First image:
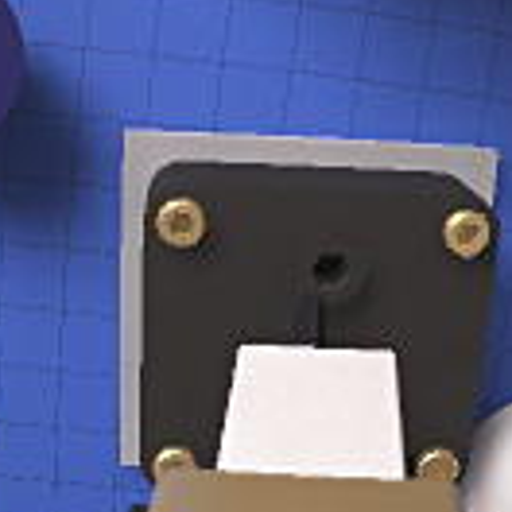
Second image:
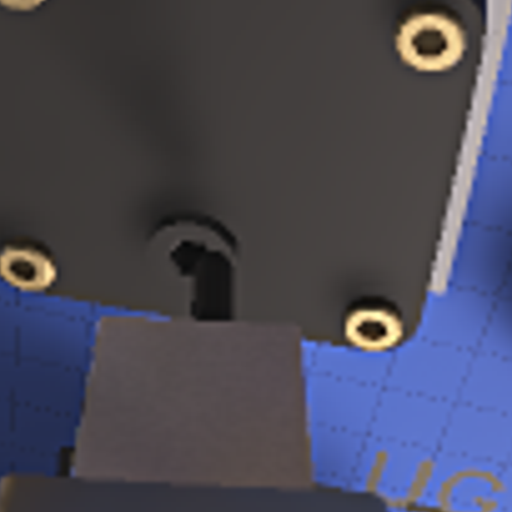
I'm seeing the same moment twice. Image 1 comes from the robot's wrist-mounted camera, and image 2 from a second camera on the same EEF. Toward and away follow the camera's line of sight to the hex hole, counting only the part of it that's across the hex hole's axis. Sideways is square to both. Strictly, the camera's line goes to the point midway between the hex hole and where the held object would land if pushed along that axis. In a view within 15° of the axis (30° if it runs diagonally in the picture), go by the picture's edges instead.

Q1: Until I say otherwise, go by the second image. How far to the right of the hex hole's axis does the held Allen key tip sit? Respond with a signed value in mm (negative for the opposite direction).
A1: +2.6
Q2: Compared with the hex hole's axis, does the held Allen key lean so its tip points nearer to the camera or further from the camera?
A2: Further
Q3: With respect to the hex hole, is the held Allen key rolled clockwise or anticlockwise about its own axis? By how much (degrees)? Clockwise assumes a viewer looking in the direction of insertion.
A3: Hard to tell from this view: probably between 8 degrees clockwise and 24 degrees anticlockwise. I'd look again from closer, or from another side.
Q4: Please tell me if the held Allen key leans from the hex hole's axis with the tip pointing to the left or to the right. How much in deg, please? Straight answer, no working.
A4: 6 degrees left
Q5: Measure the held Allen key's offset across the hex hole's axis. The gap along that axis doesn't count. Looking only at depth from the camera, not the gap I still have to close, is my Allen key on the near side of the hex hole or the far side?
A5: It's on the near side.
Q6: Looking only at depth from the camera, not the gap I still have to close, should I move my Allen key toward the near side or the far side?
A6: Toward the far side.
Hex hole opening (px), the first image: (331, 271)
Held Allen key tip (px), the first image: (311, 305)
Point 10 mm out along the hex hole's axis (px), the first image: (342, 293)
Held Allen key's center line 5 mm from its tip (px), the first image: (310, 323)
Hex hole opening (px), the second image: (191, 259)
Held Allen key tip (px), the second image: (213, 265)
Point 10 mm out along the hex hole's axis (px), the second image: (173, 319)
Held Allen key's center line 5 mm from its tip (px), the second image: (213, 289)
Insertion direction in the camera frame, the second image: [0.18, -0.62, 0.77]
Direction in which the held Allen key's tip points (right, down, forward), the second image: [0.03, -0.47, 0.88]
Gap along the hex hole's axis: 4.5 mm
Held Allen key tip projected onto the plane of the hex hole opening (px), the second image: (221, 239)
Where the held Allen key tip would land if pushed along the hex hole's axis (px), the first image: (307, 294)
